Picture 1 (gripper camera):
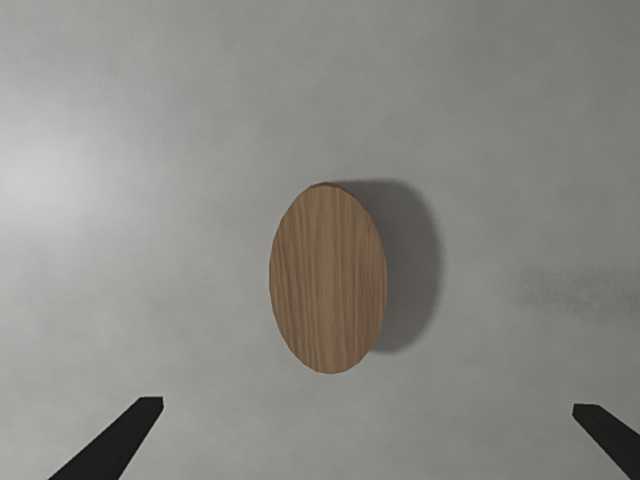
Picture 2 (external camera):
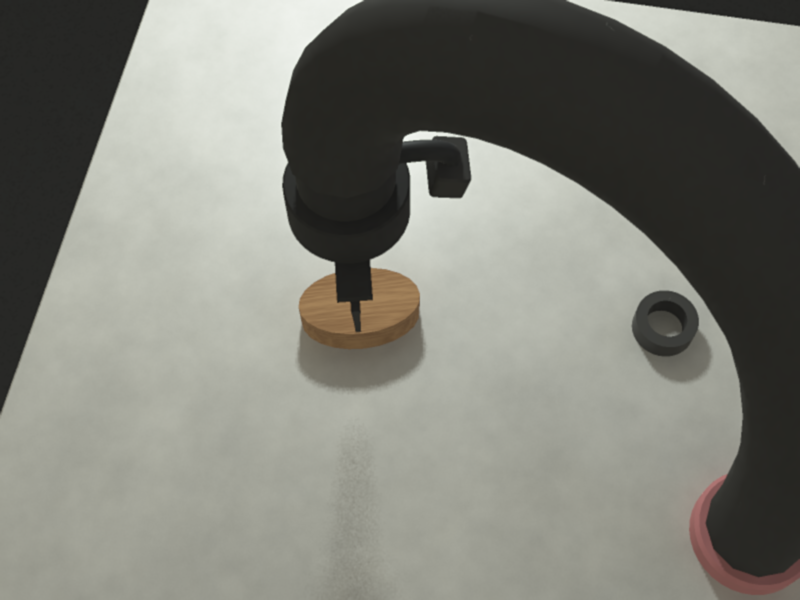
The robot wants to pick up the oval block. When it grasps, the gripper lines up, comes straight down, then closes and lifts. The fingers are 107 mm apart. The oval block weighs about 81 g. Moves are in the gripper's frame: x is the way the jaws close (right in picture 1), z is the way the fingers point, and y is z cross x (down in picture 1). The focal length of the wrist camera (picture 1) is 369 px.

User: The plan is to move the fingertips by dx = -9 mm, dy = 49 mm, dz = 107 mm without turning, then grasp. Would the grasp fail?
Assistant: Yes.

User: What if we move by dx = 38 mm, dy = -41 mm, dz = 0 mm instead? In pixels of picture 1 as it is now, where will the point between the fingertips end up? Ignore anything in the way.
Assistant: (534, 256)

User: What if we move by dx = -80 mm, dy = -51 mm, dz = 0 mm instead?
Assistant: (34, 210)
